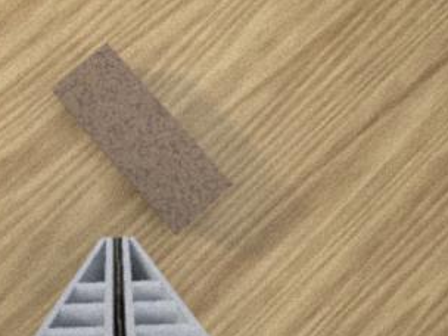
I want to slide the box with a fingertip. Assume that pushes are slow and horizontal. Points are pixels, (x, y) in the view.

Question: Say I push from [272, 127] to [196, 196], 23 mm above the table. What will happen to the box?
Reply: It slides, and turns clockwise by about 25° (seen from above).
